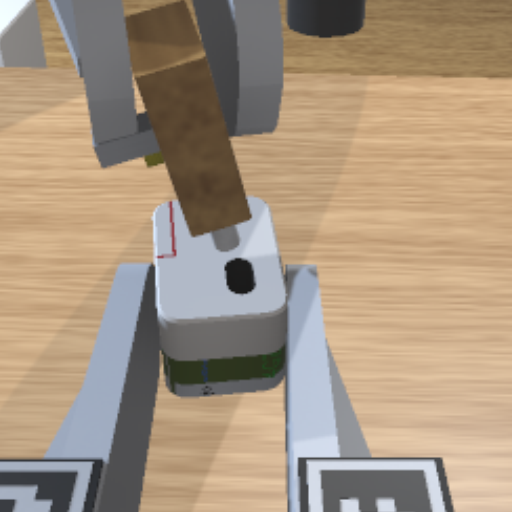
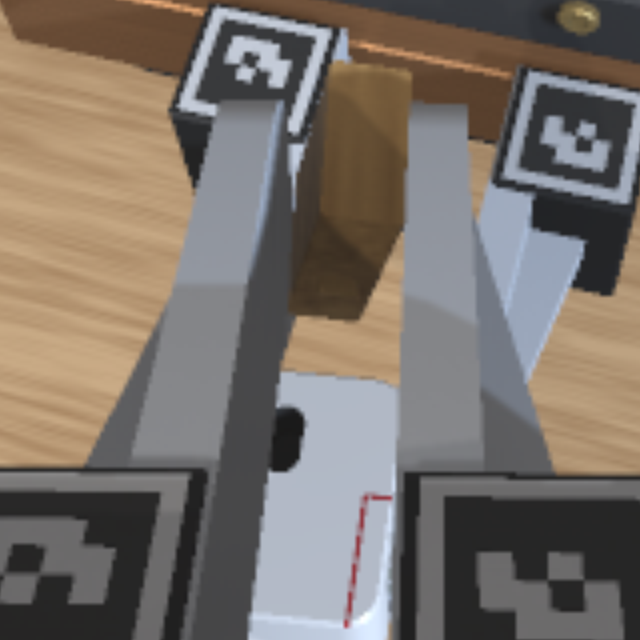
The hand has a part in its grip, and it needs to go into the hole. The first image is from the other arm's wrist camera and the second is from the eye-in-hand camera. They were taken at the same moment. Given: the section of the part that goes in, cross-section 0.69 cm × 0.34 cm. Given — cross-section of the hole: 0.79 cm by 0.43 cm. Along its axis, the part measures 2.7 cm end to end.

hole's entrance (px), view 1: (240, 275)
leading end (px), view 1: (225, 235)
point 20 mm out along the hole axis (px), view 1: (240, 170)
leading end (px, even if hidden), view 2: (316, 275)
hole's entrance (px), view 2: (282, 438)
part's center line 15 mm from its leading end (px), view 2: (342, 206)
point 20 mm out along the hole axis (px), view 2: (268, 346)
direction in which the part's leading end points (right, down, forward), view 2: [-0.24, 0.49, 0.84]
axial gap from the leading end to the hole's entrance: 17.4 mm
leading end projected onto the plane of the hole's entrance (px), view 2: (324, 359)
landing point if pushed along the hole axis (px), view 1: (226, 326)
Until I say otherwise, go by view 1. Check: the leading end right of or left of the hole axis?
left
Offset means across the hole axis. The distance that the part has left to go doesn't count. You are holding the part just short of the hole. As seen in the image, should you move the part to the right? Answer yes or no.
Yes
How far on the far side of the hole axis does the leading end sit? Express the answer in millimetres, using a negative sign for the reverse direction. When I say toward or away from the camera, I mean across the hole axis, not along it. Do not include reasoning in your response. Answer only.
-10.3
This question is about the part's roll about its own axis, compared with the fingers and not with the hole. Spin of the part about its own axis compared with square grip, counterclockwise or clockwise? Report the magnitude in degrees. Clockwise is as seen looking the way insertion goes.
1 degree clockwise
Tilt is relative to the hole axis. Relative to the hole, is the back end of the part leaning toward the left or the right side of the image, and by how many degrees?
Toward the left side, 13 degrees
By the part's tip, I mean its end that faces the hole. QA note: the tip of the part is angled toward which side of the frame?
Right
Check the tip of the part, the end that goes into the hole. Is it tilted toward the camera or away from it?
Toward the camera
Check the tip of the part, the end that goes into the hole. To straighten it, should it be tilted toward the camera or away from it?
Away from it
